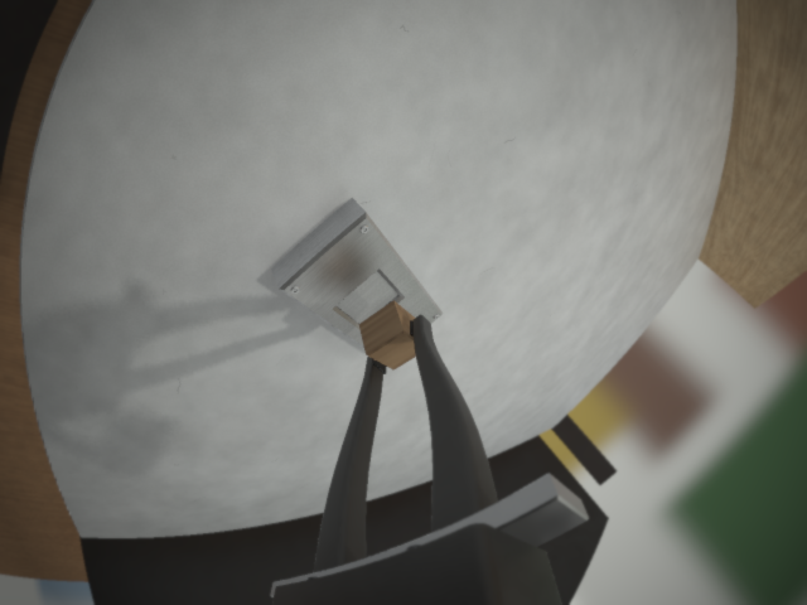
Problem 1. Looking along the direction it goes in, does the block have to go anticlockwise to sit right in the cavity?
No
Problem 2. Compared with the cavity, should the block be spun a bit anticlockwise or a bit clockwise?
clockwise
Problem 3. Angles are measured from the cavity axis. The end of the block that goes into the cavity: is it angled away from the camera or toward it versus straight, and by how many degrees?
Away from the camera, 5°
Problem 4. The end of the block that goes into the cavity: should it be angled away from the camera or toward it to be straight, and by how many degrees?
Toward the camera, 5°
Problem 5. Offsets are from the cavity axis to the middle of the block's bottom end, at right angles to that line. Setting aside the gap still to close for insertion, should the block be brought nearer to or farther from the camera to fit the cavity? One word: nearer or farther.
farther
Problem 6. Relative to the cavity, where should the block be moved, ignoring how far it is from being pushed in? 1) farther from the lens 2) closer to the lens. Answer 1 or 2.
1
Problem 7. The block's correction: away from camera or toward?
Away from the camera.
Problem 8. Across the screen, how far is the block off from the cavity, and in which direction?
2.4 mm to the right
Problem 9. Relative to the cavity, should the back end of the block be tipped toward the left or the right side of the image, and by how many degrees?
Toward the right side, 14 degrees
